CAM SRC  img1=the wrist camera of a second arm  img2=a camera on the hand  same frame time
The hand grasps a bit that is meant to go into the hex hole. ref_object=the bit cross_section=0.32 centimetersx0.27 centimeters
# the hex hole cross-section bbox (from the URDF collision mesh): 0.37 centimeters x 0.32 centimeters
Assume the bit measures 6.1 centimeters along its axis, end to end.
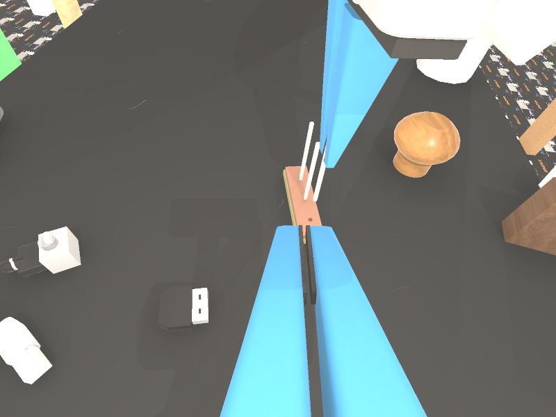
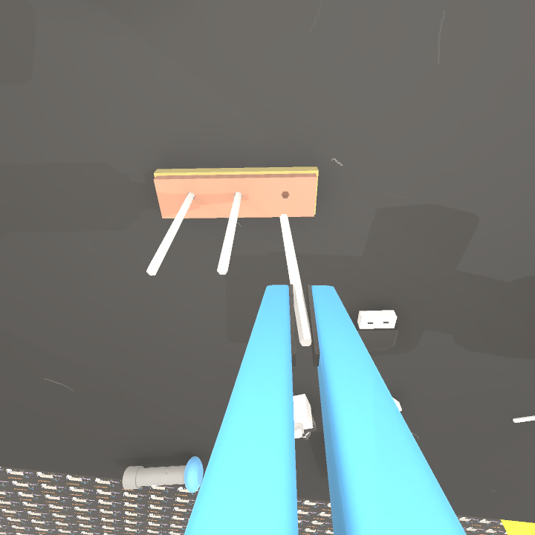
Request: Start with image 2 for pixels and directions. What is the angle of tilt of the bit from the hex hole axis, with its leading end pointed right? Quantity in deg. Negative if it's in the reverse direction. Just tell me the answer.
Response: -3
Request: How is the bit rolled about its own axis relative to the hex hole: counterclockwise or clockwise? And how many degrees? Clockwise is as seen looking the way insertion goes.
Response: Can't tell exactly from this view: probably between 21 degrees clockwise and 14 degrees counterclockwise. I'd look again from closer, or from another side.
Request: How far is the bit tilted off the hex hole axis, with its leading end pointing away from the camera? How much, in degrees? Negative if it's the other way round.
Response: -2
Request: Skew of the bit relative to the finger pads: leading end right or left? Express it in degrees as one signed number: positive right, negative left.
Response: -5
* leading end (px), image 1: [314, 200]
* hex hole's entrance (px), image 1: [310, 219]
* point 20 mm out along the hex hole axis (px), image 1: [314, 203]
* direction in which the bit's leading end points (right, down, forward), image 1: [-0.03, 0.56, 0.83]
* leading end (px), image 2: [283, 216]
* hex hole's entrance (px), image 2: [285, 194]
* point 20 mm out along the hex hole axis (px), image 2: [287, 214]
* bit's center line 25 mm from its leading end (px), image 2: [290, 254]
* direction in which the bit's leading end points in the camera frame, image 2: [-0.04, -0.60, 0.80]
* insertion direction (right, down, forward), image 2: [0.00, -0.57, 0.82]
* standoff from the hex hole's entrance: 22 mm
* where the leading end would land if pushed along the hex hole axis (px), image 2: [281, 194]
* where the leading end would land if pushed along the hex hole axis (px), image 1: [309, 217]
